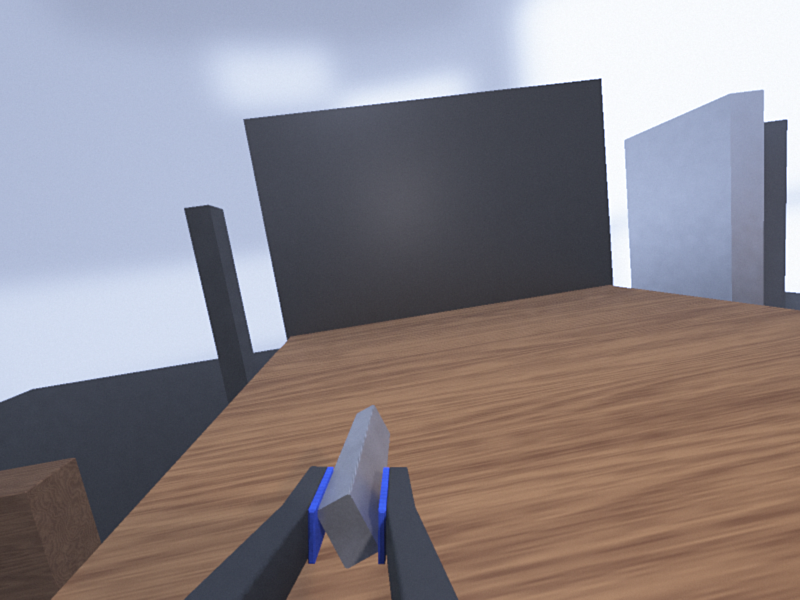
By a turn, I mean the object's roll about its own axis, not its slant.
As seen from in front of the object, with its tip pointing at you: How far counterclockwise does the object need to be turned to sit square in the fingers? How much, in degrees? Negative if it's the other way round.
+29
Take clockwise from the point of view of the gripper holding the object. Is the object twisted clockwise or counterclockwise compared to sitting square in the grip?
counterclockwise
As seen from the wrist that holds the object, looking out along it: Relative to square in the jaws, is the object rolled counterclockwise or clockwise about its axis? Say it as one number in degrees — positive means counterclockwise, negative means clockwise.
+29
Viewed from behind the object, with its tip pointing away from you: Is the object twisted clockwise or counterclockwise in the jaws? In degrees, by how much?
29° counterclockwise
